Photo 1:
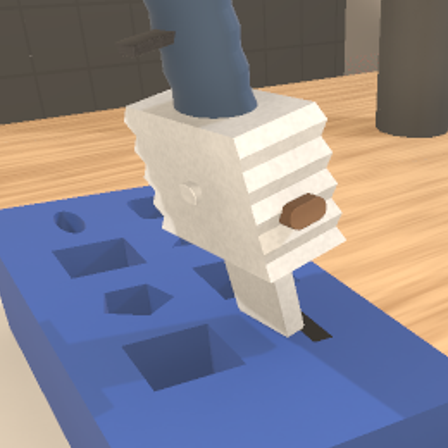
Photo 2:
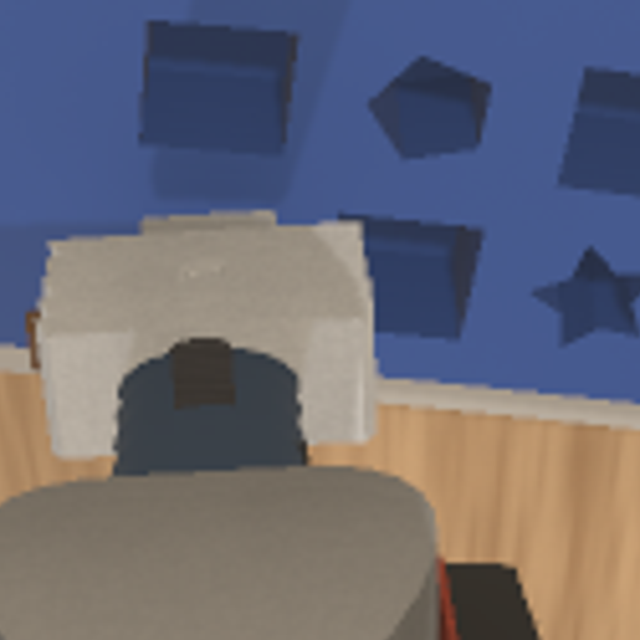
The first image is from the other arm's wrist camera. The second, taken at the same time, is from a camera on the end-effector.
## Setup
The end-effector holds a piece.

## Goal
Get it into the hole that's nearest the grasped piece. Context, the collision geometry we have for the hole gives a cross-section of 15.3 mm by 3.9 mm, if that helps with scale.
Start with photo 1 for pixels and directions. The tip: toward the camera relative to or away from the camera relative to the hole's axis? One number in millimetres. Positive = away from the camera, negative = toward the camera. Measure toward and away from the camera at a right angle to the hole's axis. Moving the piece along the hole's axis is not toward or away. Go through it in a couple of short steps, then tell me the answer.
Photo 1: tip at (270, 319), hole at (302, 321)
Photo 2: tip at (208, 227), hole at (201, 259)
Let g be the gap along the axis, d the offset away from photo 1's camera, and s the offset to the right in photo 1
s ≈ -5.6 mm
In photo 1 it looks 0.5 mm out along the axis: 0.88 g + 0.48 d + 0.01 s = 0.5
In photo 2 it looks 0.6 mm across the axis (right is positive): 0.87 d - 0.49 s = 0.6
Solving: g = 2.0 mm, d = -2.5 mm
Answer: -2.5
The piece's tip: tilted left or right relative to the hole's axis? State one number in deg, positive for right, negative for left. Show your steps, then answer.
Tip at (270, 319)
30 mm back along its center line: (226, 150)
If it were straight, that would be at (263, 142)
The difference has a component of 36.9 px left
At about 6.69 px/mm, that's 36.9 / 6.69 = 5.5 mm
Its tail end leans asin(5.5 / 30) = 11° that way, so its tip points right
Answer: 11
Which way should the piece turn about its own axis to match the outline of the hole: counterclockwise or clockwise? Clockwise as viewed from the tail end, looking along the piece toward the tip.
Clockwise
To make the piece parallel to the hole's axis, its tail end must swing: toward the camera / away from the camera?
Away
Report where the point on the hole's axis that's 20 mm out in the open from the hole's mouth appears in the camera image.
(301, 214)
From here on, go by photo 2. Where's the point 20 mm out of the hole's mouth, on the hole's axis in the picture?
(192, 371)
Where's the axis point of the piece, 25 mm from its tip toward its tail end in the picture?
(208, 331)
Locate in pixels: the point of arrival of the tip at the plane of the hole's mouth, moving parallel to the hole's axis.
(209, 217)
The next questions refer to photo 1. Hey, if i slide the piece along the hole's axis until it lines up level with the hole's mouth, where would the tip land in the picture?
(271, 328)
